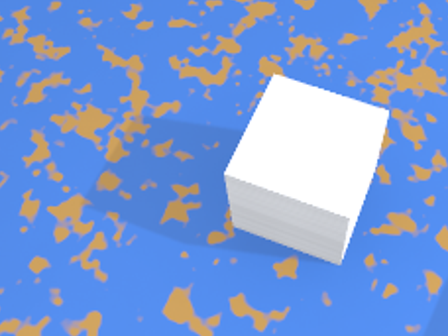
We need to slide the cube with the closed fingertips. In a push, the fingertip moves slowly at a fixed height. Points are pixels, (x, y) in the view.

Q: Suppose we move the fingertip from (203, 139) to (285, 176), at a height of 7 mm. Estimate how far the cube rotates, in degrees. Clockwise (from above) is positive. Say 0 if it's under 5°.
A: 0
